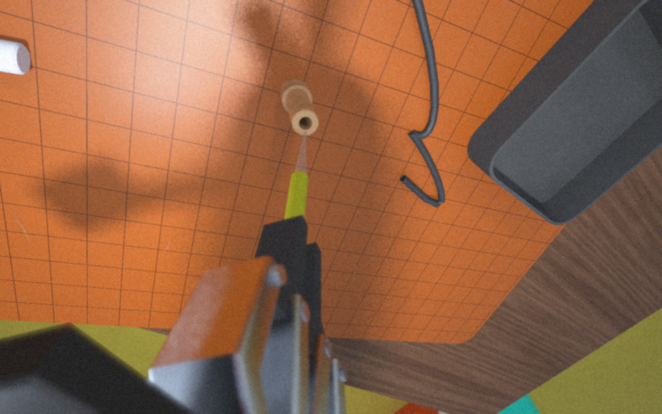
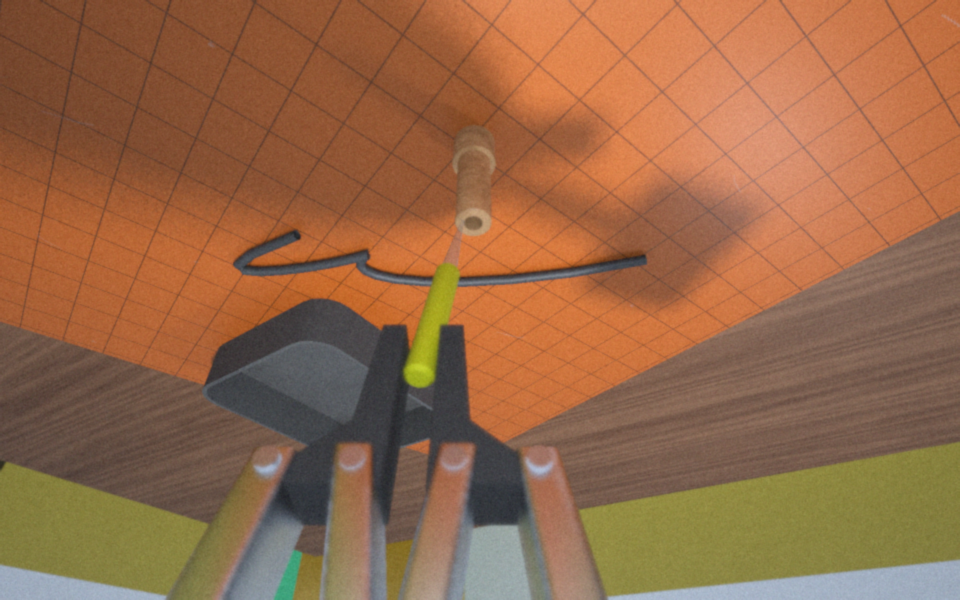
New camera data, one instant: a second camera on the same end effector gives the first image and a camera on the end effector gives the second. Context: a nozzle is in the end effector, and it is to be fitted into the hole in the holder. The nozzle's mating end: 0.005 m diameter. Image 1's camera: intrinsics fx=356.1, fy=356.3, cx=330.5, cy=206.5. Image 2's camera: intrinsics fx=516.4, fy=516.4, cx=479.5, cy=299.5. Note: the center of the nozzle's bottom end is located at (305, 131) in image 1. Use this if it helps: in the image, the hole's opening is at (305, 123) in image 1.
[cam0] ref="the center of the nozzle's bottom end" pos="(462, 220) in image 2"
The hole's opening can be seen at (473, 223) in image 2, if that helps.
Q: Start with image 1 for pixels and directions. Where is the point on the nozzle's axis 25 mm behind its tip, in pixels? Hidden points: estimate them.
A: (301, 163)
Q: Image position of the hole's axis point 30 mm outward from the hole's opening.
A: (315, 149)
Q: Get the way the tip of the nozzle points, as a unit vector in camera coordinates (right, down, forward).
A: [0.02, -0.71, 0.71]
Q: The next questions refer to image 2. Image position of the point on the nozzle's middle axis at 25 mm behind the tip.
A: (452, 256)
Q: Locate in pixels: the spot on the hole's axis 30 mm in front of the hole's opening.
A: (472, 286)
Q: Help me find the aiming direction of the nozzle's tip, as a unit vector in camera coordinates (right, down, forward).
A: [0.10, -0.57, 0.81]
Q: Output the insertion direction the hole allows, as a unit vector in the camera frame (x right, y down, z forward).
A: [0.00, -0.77, 0.64]
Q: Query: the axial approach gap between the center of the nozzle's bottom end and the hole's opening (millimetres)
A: 0.3
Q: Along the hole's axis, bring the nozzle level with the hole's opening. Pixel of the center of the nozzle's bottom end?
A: (462, 220)
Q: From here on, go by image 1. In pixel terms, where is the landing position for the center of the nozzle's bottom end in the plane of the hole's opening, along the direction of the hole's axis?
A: (305, 131)
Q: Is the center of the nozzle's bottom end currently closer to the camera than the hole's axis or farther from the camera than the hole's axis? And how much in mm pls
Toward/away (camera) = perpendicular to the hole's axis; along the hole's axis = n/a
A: 3.9 mm farther
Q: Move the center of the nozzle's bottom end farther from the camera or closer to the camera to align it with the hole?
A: Closer
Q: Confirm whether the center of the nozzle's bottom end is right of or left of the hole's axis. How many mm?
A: 1.3 mm left
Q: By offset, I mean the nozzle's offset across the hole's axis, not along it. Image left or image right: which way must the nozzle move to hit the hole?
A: Image right
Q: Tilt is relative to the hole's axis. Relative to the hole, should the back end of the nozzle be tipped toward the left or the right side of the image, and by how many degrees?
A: Toward the right side, 15 degrees
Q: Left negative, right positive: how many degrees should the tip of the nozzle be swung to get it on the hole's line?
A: -15°
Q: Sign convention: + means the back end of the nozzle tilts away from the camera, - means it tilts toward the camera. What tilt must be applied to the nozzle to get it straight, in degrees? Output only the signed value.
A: -7
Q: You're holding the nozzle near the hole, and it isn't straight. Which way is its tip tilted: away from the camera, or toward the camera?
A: toward
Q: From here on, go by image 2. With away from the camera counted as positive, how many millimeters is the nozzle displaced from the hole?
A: -1.4 mm
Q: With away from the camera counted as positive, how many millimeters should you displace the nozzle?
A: 1.4 mm
